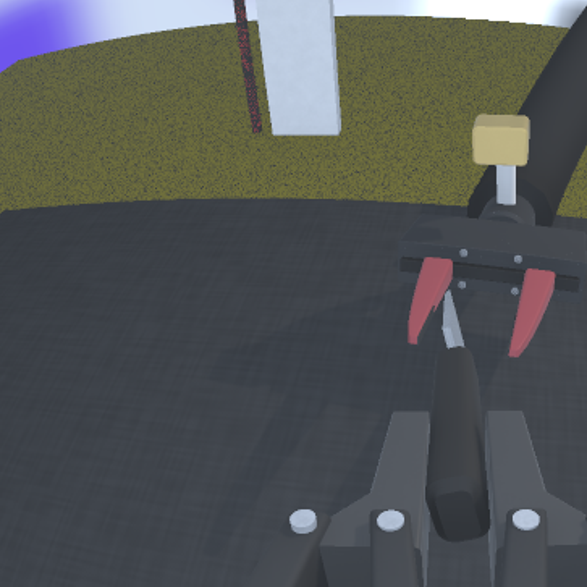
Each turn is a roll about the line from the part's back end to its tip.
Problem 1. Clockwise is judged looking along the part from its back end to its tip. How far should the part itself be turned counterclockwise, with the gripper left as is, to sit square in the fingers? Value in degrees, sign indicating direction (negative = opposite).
-13

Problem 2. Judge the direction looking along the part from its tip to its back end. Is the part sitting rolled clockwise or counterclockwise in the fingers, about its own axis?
clockwise

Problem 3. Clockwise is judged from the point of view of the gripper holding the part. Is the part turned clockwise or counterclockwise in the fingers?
counterclockwise

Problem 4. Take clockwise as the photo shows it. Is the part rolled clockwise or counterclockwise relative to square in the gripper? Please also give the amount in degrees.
13° counterclockwise
